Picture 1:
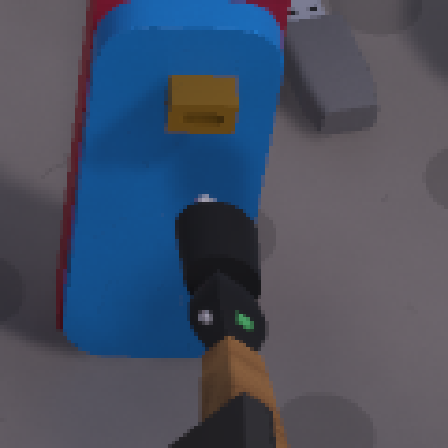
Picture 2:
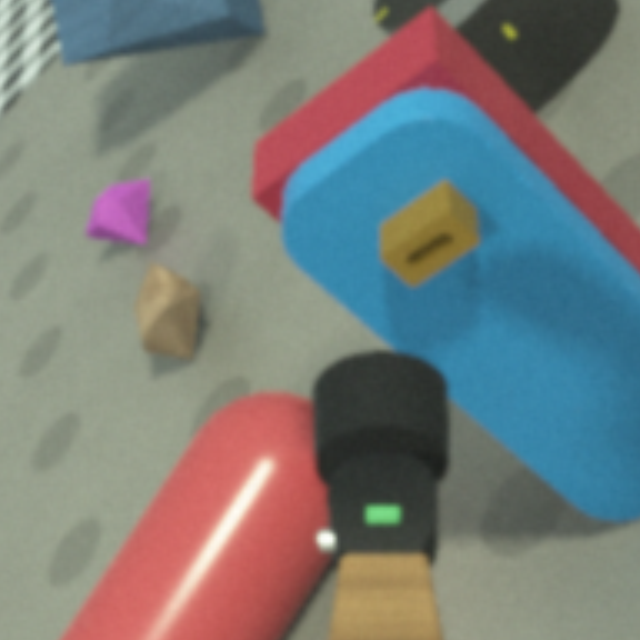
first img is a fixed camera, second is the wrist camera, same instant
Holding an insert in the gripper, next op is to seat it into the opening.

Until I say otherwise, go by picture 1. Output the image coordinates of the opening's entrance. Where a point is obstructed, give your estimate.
(202, 119)

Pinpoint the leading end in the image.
(213, 206)

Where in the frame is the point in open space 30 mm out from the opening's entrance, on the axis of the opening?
(209, 275)

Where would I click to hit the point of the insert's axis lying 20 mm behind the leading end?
(226, 309)

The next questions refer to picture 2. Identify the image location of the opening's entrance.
(430, 250)

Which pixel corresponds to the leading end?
(379, 361)

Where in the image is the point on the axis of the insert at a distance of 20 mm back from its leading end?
(382, 502)

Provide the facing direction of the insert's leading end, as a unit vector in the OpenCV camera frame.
[0.00, -0.64, 0.77]

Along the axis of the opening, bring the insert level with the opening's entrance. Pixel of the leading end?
(375, 203)

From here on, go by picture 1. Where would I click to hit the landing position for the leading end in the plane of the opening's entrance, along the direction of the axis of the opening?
(206, 74)

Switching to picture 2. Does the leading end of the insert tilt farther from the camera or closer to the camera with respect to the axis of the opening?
farther

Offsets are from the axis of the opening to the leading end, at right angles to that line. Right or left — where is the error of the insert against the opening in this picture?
Left

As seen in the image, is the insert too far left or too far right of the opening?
Too far left

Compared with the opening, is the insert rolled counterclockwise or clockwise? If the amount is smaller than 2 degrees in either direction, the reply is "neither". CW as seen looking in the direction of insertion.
clockwise

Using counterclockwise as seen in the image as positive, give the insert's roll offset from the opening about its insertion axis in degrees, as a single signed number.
-39.8

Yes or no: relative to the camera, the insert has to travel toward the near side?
No
